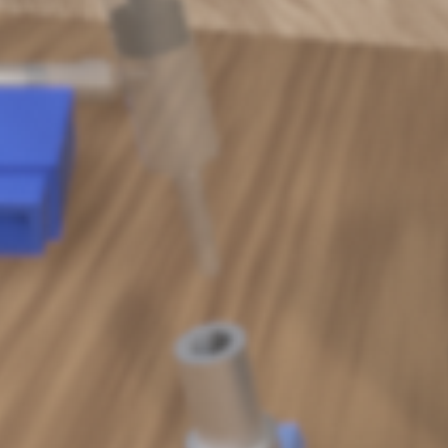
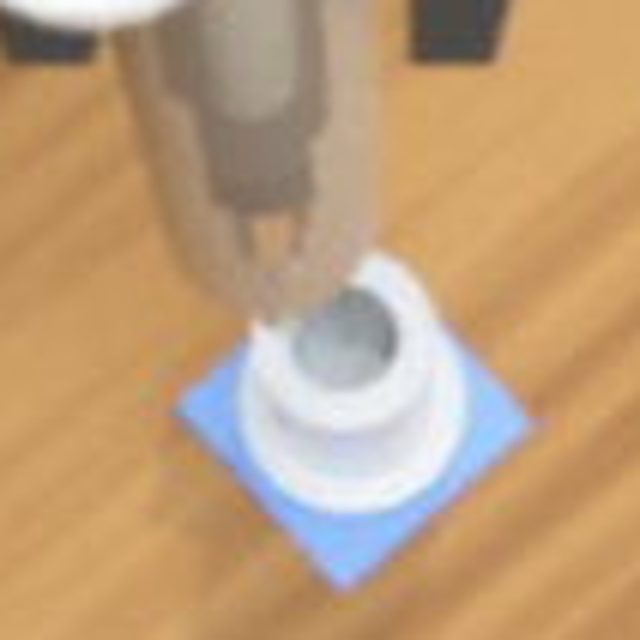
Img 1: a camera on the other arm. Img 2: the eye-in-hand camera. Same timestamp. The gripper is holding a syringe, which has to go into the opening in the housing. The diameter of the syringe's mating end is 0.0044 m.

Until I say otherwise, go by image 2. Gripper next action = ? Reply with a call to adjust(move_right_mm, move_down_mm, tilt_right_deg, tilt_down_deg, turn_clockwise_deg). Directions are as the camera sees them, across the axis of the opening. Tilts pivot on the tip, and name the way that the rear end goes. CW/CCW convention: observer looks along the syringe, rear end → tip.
adjust(3.4, -0.7, -1, 0, 0)
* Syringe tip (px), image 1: x=210, y=271
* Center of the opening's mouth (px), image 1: x=210, y=343
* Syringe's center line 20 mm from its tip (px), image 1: x=182, y=158
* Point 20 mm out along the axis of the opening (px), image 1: x=184, y=233
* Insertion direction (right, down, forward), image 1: [0.20, 0.88, 0.42]
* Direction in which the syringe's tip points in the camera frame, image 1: [0.22, 0.88, 0.43]
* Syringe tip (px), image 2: x=282, y=305
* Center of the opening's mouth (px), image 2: x=343, y=338
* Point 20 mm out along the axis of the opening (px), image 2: x=334, y=256
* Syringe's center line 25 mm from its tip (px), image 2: x=266, y=188
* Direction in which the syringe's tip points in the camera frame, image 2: [-0.01, 0.08, 1.00]
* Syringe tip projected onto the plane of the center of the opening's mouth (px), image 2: x=290, y=349
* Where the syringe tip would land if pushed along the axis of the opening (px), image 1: x=223, y=332
